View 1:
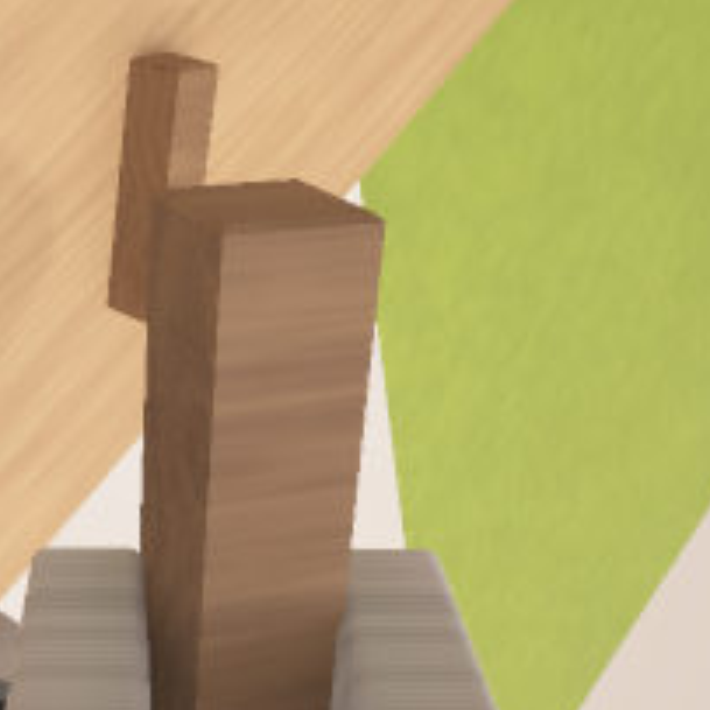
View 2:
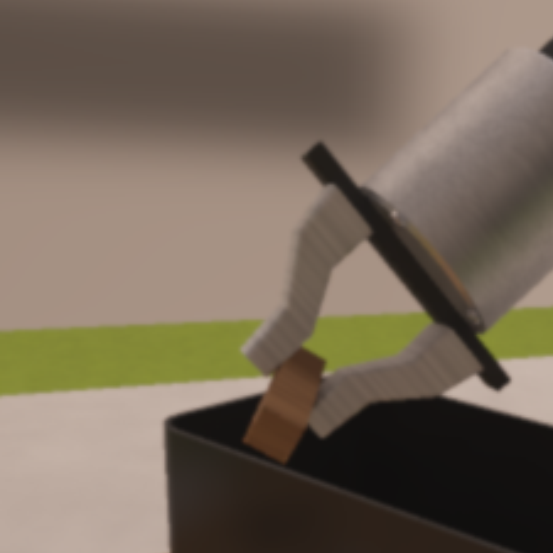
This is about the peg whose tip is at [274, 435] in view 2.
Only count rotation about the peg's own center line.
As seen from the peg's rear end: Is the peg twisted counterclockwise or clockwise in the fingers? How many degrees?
19° clockwise
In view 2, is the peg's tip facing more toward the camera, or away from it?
toward
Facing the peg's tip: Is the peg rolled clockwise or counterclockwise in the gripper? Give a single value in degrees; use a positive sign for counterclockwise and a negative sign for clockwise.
19
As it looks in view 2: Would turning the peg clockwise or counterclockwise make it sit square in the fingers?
clockwise
